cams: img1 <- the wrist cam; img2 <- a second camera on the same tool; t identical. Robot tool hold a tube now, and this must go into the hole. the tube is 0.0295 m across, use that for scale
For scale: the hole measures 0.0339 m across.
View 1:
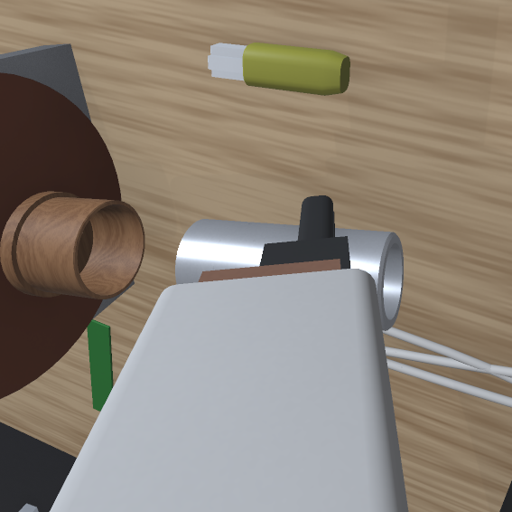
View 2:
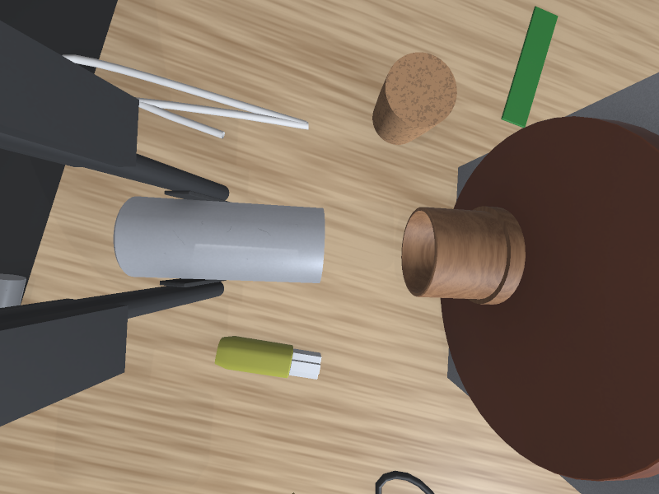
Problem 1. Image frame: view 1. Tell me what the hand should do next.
It's lined up and straight, so push it straight in.
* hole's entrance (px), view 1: [112, 249]
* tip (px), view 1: [201, 261]
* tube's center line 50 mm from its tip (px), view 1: [335, 275]
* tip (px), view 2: [320, 245]
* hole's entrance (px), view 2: [416, 251]
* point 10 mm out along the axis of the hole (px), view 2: [392, 250]
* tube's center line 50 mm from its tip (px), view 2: [188, 239]
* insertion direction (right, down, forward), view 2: [0.99, 0.05, 0.11]
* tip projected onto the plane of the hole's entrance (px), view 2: [417, 250]
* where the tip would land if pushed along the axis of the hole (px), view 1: [110, 252]
